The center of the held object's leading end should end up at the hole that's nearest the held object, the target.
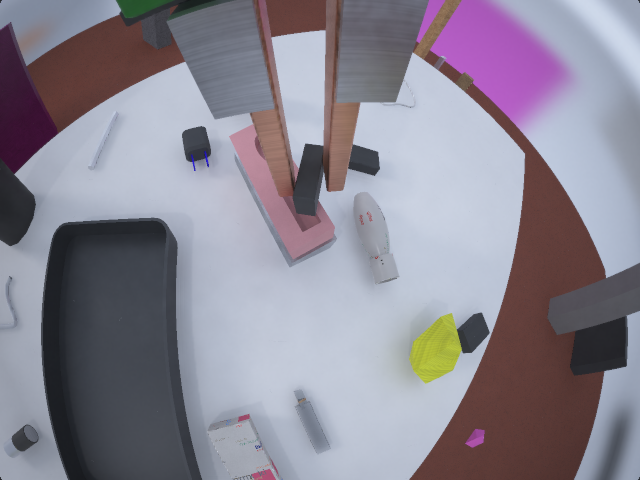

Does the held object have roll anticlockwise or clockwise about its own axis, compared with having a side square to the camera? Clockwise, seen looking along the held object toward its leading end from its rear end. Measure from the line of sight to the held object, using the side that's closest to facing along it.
clockwise
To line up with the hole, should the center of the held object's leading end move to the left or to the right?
left
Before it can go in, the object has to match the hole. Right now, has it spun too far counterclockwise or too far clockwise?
clockwise
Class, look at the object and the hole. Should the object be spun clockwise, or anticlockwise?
anticlockwise
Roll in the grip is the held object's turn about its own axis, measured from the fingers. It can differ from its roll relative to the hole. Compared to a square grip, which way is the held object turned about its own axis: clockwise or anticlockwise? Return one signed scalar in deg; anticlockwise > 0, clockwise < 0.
-16
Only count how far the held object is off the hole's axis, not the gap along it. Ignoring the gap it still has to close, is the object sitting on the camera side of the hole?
No
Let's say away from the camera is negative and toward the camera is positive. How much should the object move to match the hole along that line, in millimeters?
+7 mm
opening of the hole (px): (298, 203)
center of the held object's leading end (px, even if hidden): (311, 189)
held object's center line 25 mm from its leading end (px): (309, 171)
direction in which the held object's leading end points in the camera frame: [0.00, 0.25, 0.97]
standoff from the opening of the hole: 4 mm
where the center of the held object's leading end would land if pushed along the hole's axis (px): (311, 192)
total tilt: 0 degrees
